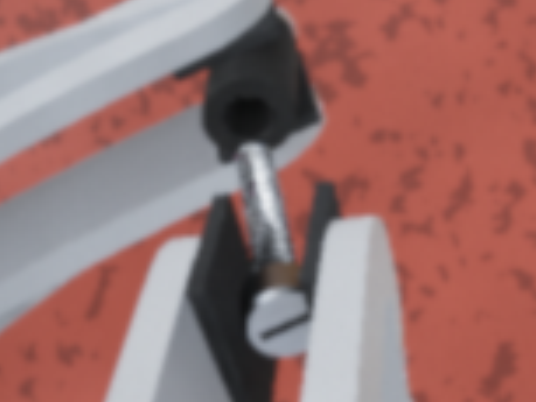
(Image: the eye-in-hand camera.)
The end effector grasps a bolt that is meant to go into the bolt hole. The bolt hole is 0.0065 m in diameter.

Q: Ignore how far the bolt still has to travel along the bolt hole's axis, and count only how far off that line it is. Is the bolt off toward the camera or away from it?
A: away
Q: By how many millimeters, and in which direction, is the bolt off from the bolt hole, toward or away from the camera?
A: 4 mm away from the camera
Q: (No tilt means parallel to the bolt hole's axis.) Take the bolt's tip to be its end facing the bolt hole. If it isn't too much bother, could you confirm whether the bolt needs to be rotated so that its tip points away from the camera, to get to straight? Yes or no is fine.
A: No
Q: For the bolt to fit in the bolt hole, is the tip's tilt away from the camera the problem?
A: Yes
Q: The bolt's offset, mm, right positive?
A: 1 mm
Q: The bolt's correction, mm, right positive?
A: -1 mm
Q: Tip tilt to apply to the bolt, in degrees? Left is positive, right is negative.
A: -7°
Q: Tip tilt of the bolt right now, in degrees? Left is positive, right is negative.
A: +7°
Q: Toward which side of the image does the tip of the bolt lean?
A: Left
